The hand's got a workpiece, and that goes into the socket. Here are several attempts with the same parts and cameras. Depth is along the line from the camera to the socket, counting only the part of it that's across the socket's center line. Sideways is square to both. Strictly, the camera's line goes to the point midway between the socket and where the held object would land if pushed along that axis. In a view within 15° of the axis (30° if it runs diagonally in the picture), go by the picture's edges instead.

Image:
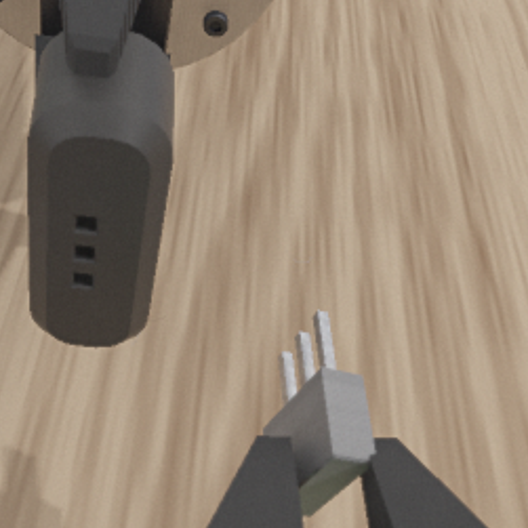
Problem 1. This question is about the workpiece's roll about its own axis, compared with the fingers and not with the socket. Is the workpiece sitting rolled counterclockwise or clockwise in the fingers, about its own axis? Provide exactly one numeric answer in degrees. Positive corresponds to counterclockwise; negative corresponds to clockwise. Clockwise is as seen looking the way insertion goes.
-24
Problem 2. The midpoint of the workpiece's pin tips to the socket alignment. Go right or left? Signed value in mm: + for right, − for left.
-28.3
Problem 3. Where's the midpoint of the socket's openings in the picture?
[84, 254]
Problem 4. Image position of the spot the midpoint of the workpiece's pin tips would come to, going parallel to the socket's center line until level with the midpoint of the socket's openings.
[301, 328]
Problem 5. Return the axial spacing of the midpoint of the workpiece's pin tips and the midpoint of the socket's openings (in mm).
1.2 mm

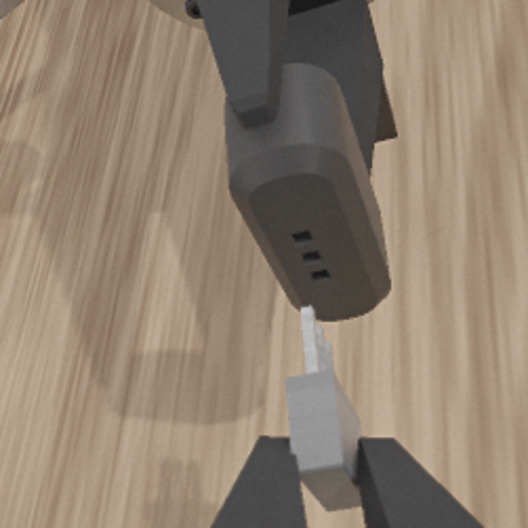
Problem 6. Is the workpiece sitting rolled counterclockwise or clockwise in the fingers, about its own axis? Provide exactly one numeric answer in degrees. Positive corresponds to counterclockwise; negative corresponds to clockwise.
+20
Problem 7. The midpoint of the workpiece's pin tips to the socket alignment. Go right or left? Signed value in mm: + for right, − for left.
+0.3
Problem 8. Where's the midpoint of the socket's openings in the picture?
[311, 258]
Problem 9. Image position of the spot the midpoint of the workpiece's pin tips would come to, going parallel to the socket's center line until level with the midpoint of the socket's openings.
[309, 256]
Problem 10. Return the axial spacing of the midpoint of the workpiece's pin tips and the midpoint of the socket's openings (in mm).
11.7 mm

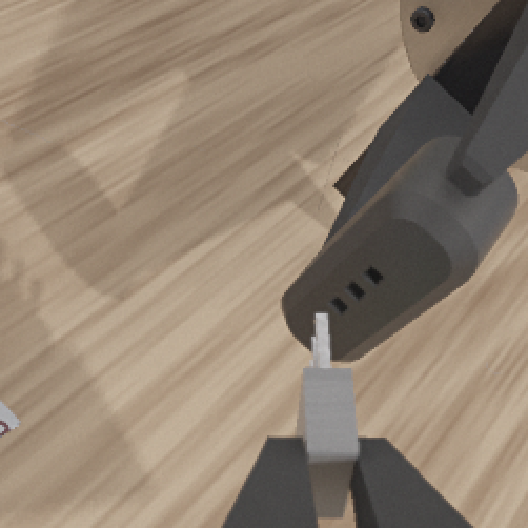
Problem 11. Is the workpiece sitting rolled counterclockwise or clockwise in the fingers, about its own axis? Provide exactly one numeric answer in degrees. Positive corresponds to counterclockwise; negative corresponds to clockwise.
0
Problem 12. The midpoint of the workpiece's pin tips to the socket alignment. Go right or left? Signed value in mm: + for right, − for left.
-0.1
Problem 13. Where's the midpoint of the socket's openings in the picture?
[355, 291]
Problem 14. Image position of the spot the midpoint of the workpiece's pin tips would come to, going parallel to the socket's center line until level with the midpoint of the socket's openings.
[355, 292]
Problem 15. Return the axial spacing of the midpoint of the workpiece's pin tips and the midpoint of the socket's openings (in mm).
10.9 mm

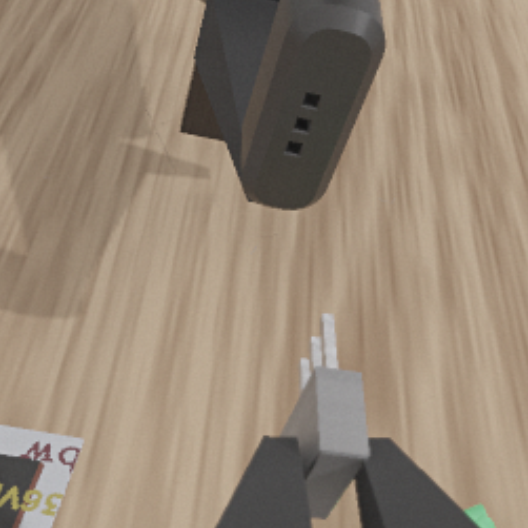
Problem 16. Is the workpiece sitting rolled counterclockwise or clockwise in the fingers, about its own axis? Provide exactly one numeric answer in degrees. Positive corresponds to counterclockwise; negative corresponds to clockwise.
-13
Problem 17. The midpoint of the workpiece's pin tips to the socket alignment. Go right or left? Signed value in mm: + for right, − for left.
-0.2
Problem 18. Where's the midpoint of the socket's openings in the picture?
[302, 125]
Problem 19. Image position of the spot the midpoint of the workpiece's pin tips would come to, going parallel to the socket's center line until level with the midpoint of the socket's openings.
[303, 127]
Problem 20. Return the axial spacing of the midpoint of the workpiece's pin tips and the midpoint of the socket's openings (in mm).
46.0 mm

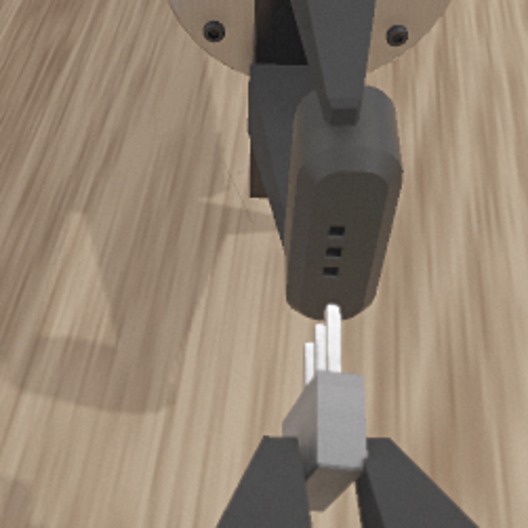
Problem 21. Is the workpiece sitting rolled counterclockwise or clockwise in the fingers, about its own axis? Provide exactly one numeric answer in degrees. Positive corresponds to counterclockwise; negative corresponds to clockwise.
-12
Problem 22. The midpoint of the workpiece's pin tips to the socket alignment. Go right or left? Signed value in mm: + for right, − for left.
+2.7
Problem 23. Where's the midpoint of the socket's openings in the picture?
[333, 253]
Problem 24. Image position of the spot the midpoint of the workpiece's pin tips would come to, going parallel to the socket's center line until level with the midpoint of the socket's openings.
[313, 193]
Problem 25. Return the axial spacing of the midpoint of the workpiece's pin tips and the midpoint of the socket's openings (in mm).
24.8 mm

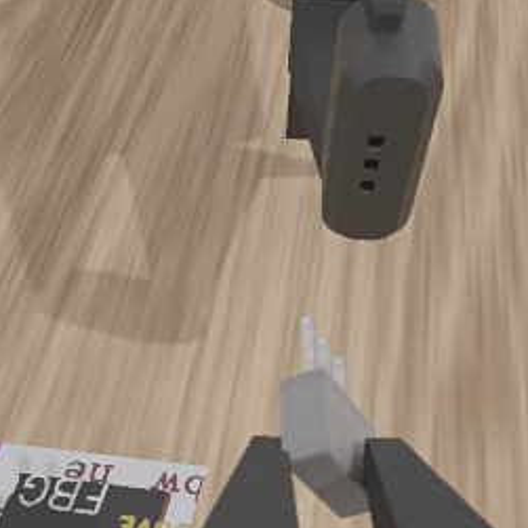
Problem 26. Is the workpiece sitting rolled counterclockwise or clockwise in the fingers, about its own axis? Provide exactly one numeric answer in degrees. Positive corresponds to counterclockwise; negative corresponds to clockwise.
+31
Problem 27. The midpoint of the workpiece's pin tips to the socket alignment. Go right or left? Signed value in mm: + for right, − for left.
+7.4
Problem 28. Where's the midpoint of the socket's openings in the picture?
[371, 165]
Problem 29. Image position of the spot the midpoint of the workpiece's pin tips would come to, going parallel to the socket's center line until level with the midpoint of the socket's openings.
[325, 138]
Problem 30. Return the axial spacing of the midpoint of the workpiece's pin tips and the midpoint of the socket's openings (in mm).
39.4 mm

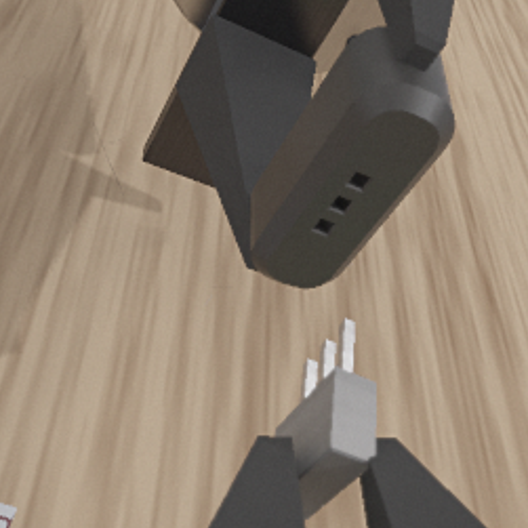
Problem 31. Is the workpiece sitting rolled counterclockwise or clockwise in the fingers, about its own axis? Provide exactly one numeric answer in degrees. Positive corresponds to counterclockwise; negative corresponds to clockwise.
-25
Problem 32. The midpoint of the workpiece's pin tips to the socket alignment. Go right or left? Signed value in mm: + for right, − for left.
+3.5
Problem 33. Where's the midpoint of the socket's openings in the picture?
[341, 205]
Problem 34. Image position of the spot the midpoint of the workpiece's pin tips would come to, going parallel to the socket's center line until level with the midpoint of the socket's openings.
[320, 229]
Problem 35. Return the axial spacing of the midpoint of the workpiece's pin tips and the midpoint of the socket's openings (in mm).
22.8 mm

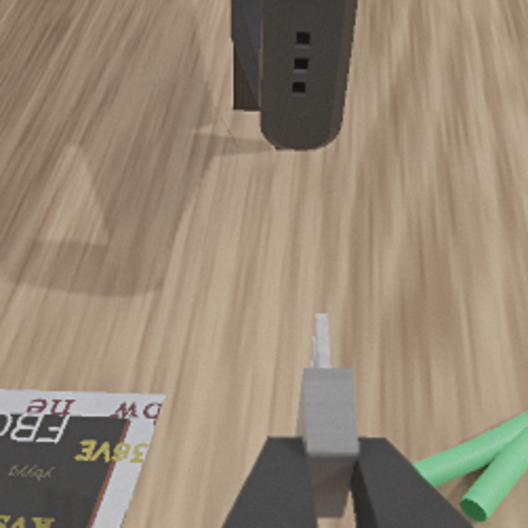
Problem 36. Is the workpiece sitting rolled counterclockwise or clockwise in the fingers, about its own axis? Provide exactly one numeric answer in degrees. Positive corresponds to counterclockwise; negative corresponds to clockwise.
0
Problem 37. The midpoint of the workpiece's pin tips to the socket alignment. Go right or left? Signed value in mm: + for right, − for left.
0.0
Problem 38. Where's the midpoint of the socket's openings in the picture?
[301, 64]
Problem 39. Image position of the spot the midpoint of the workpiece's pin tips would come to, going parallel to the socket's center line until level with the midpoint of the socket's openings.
[301, 64]
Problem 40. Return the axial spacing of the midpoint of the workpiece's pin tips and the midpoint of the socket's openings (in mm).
64.5 mm
